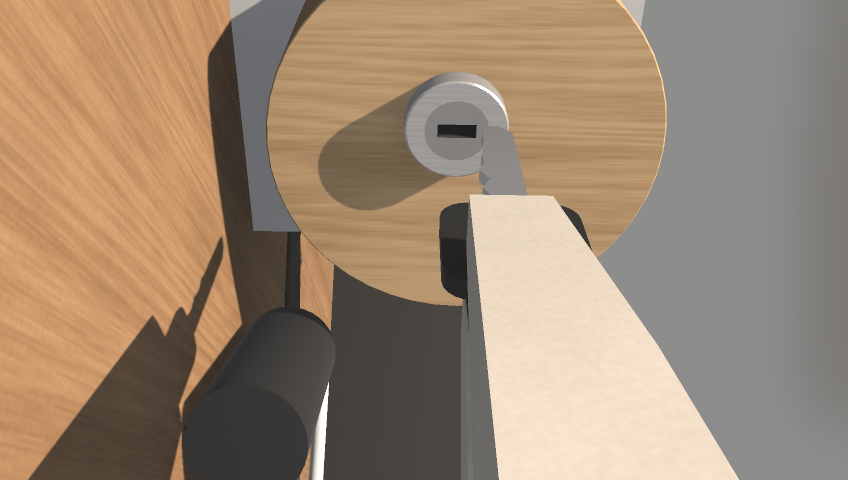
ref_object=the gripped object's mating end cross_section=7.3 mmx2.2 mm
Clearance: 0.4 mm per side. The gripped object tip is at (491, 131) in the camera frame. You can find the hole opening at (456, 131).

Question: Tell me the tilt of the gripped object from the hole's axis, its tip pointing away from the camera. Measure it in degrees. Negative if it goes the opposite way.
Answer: 1
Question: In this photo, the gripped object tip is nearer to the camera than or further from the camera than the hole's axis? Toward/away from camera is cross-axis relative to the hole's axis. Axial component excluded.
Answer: nearer
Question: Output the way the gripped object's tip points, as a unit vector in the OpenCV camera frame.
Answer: [0.00, -0.52, 0.85]
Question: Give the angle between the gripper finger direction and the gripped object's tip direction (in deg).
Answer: 1
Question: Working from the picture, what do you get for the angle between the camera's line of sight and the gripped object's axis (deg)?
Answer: 25
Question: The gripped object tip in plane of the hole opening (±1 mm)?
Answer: no
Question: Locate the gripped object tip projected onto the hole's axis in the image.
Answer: (459, 153)
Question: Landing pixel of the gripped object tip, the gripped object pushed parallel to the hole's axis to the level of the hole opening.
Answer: (487, 110)
